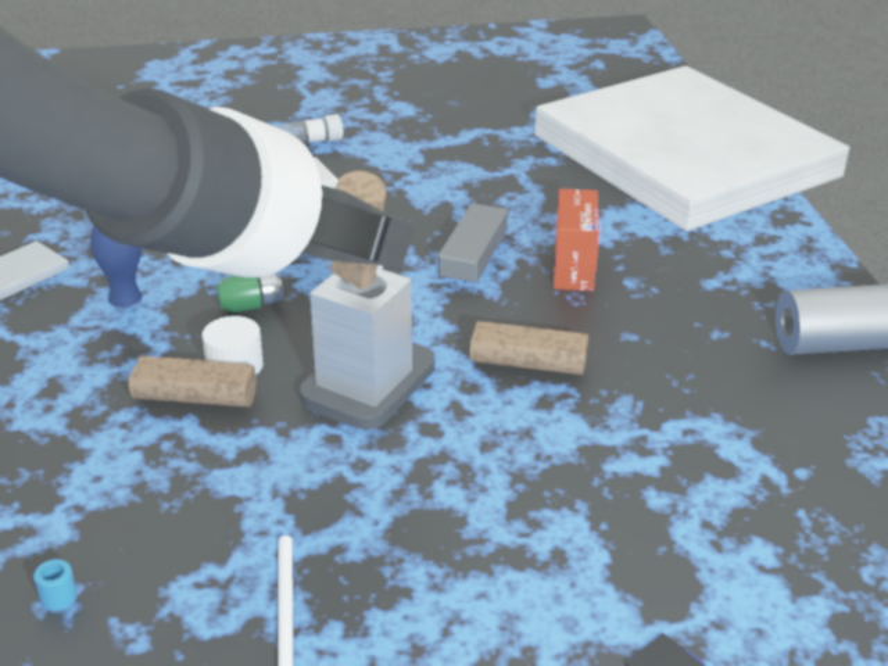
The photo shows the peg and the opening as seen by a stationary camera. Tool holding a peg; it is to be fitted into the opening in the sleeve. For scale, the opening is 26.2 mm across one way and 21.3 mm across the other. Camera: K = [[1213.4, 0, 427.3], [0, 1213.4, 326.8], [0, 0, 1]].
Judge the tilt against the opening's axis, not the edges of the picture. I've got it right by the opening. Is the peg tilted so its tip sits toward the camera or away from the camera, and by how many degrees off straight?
Tip away from the camera, 20°
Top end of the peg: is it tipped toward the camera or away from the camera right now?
toward
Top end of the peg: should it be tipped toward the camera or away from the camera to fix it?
away
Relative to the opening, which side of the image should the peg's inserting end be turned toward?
Right
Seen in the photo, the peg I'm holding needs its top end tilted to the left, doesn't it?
Yes
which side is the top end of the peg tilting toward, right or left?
right
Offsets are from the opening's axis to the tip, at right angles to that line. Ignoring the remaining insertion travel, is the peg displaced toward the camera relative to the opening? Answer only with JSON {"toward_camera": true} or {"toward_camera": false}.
{"toward_camera": true}
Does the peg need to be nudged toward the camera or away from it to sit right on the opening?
Away from it
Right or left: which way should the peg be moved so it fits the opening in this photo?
right
